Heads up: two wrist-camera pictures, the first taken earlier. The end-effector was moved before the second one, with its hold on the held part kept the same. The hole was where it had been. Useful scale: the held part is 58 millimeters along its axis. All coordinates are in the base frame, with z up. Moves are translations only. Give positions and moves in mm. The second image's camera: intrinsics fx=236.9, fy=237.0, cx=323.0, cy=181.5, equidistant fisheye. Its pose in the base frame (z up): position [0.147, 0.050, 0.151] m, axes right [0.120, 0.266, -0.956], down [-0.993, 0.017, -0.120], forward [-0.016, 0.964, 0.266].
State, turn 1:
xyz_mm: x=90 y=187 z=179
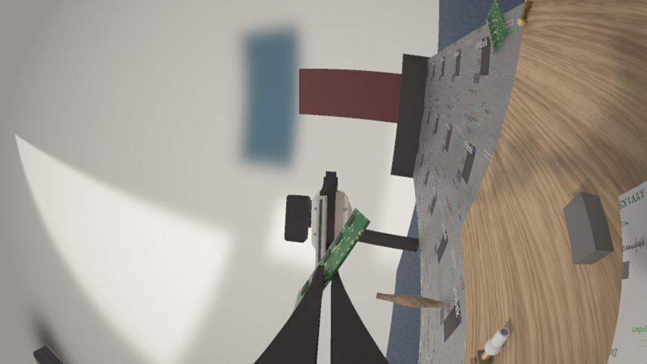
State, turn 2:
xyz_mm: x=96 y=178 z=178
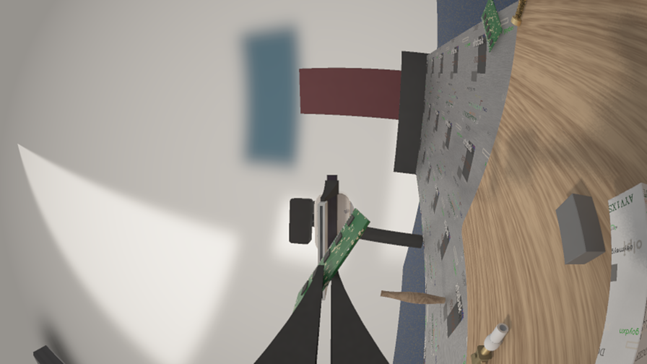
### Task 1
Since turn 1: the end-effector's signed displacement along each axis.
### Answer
x=6 y=-9 z=-1
